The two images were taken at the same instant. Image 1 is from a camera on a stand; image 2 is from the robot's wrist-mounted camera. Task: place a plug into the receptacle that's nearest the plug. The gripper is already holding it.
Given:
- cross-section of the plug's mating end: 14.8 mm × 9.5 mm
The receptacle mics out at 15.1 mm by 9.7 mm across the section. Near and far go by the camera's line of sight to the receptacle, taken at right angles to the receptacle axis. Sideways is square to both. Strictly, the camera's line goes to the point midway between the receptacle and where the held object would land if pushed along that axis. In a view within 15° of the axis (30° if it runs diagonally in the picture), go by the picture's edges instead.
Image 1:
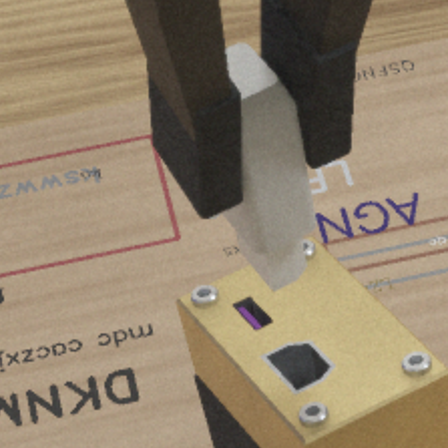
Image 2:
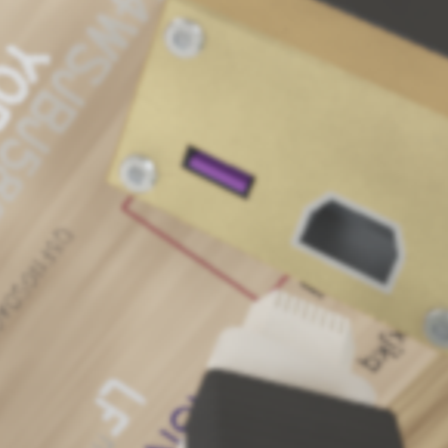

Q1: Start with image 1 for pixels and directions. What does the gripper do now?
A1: Tilt the plug's tail end 9 degrees away from the viewer, pivoting on its tip. Then guide it straight in.
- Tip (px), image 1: (276, 262)
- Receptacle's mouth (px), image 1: (300, 364)
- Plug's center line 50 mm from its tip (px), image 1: (240, 83)
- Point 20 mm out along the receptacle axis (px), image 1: (283, 293)
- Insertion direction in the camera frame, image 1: [0.16, 0.75, 0.64]
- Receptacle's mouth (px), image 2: (351, 238)
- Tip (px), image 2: (301, 330)
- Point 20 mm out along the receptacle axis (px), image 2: (317, 301)
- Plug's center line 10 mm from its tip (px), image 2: (289, 376)
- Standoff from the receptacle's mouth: 28 mm
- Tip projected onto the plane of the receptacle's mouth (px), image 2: (351, 238)
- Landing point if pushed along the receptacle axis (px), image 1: (300, 364)
